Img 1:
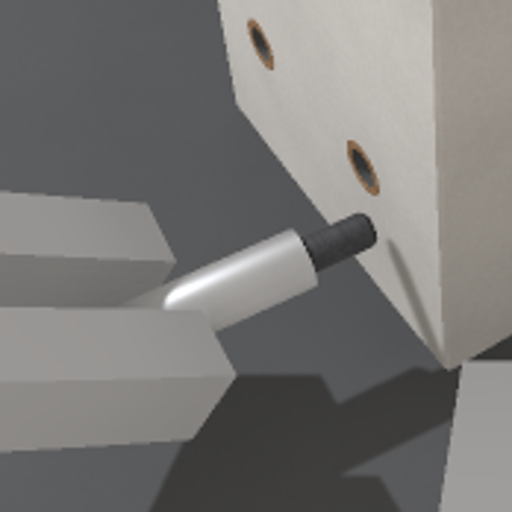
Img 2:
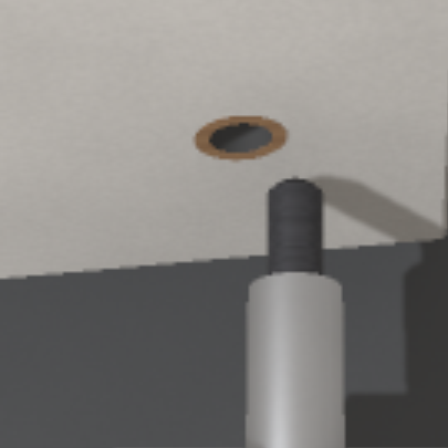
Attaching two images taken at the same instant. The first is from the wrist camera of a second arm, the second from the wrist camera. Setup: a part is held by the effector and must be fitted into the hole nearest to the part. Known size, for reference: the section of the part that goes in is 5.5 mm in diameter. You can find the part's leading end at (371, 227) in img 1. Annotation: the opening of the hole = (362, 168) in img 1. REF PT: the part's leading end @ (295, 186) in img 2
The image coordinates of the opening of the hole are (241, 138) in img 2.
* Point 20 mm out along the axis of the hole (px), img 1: (240, 229)
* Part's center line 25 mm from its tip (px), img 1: (214, 297)
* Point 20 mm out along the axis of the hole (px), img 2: (253, 335)
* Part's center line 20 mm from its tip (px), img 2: (295, 380)
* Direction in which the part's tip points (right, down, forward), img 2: [0.00, -0.88, 0.47]
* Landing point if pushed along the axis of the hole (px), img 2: (293, 168)
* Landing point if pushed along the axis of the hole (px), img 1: (382, 221)
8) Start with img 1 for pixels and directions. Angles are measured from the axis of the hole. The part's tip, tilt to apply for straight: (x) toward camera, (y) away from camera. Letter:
y
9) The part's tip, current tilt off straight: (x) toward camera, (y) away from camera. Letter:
x
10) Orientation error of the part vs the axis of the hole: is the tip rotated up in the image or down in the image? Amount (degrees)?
Down, 3.2°
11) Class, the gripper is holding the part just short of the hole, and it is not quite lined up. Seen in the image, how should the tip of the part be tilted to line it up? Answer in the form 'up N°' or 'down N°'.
up 3.2°
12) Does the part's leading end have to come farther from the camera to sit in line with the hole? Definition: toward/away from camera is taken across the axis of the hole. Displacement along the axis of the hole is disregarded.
No
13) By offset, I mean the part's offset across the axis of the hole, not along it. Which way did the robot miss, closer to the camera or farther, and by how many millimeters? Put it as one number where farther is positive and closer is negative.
+3.2 mm
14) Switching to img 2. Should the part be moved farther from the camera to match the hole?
No
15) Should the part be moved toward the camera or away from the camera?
toward the camera
